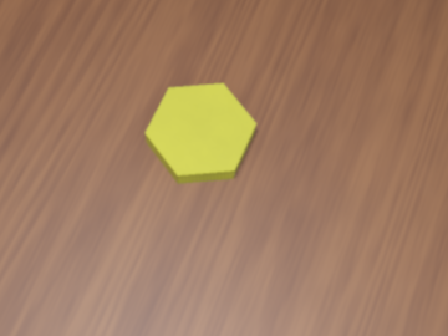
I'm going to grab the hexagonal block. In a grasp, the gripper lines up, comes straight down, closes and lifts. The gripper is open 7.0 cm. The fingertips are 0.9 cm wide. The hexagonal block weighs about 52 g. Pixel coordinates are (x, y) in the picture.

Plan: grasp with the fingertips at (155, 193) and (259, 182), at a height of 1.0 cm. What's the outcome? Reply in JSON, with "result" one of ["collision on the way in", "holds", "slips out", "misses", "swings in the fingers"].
{"result": "misses"}
